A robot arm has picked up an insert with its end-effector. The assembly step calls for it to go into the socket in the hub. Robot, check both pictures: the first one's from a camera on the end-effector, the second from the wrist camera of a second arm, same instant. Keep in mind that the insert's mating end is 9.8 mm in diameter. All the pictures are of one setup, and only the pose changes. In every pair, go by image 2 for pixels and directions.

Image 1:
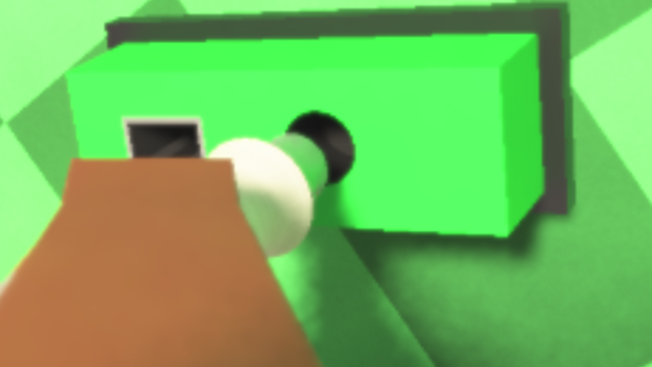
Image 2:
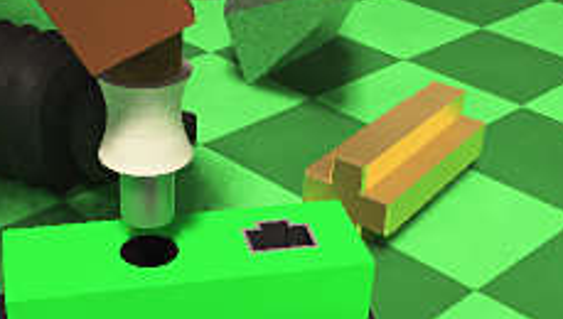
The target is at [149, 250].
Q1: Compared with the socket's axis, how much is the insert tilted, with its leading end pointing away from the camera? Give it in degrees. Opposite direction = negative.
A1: 0

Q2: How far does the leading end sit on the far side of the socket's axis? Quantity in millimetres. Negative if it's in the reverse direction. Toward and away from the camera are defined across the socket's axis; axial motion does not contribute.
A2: 0

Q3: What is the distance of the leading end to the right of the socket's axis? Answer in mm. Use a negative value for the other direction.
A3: 0

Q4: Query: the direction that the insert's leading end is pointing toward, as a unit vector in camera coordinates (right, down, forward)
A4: [-0.05, 0.82, 0.57]

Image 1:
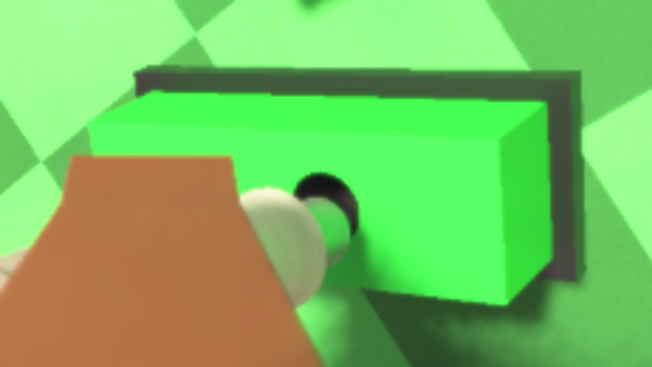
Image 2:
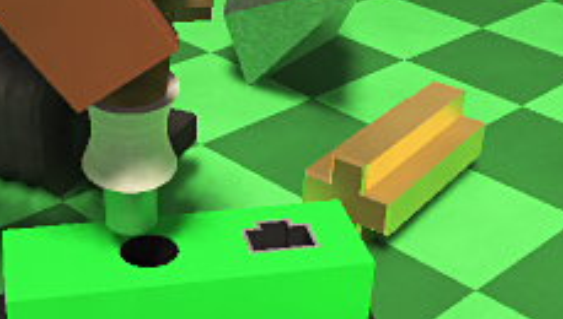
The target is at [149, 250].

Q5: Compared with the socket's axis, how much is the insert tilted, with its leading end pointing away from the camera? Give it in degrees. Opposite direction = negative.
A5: 9

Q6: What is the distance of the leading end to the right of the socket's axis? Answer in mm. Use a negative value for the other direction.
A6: -3

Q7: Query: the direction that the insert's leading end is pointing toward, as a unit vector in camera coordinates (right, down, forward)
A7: [-0.09, 0.72, 0.69]

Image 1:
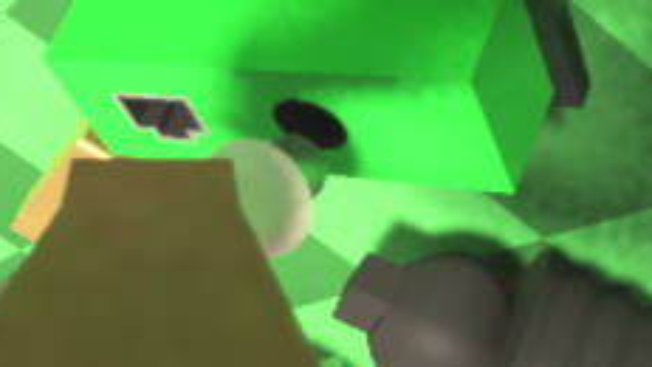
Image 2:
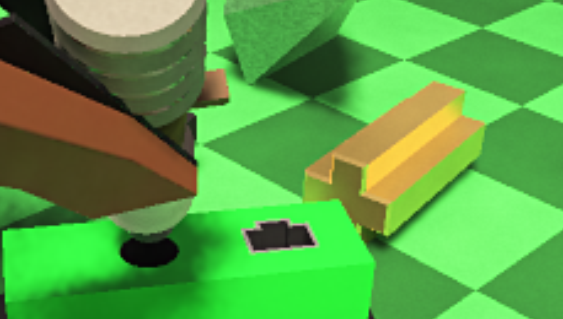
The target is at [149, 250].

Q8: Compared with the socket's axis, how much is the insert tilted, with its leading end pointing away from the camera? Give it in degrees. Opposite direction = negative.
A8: 35

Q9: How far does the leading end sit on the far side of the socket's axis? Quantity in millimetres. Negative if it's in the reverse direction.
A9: 2

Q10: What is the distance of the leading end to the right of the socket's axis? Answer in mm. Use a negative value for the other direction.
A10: 0

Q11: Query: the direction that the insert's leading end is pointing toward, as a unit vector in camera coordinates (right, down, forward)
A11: [-0.09, 0.35, 0.93]

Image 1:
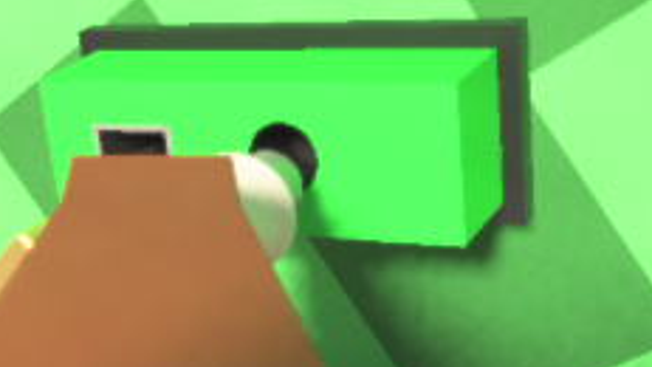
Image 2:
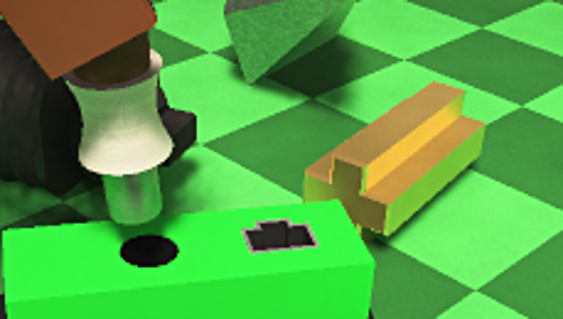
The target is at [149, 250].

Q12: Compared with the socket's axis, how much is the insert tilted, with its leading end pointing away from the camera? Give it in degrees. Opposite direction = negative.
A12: 3

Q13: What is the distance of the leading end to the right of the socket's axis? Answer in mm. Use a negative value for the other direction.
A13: -2

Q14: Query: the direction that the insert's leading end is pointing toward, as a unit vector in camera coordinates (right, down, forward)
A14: [0.04, 0.78, 0.62]

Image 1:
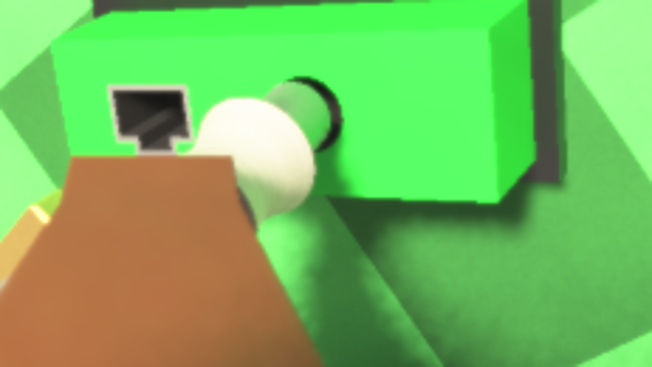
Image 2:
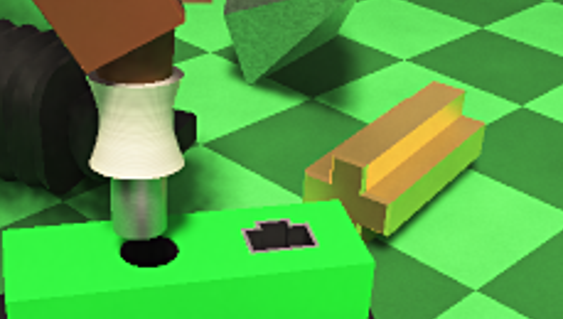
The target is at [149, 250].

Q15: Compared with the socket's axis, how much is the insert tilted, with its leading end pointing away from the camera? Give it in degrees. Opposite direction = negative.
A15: -8

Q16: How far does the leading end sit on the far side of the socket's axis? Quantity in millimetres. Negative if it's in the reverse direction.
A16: -2

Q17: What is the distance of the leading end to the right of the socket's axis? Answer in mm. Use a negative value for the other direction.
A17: -2

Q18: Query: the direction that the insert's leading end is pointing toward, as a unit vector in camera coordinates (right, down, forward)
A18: [-0.04, 0.89, 0.45]

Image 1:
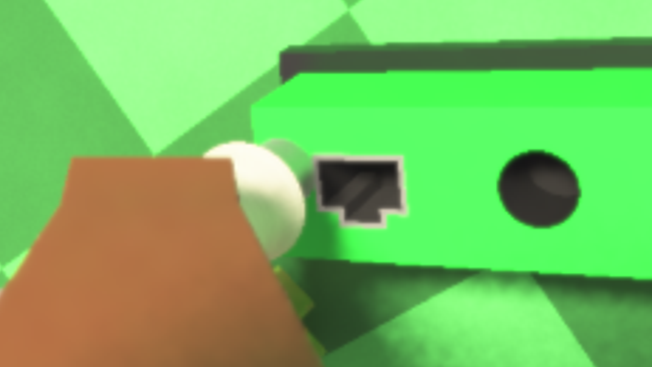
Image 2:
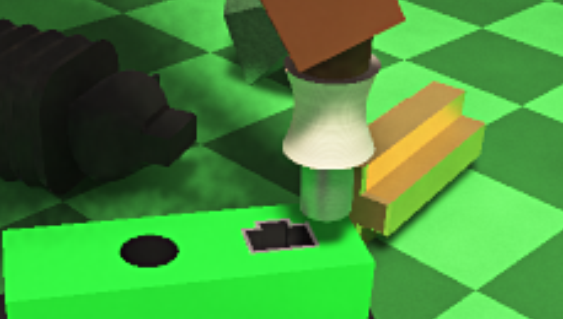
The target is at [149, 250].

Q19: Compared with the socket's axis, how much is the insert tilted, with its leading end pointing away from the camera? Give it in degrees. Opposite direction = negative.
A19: 1

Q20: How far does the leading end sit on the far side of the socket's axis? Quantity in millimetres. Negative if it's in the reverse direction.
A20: 3

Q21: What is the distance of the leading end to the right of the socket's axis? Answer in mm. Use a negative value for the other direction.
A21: 33

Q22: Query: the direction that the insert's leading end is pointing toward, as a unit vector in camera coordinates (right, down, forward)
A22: [-0.01, 0.81, 0.58]
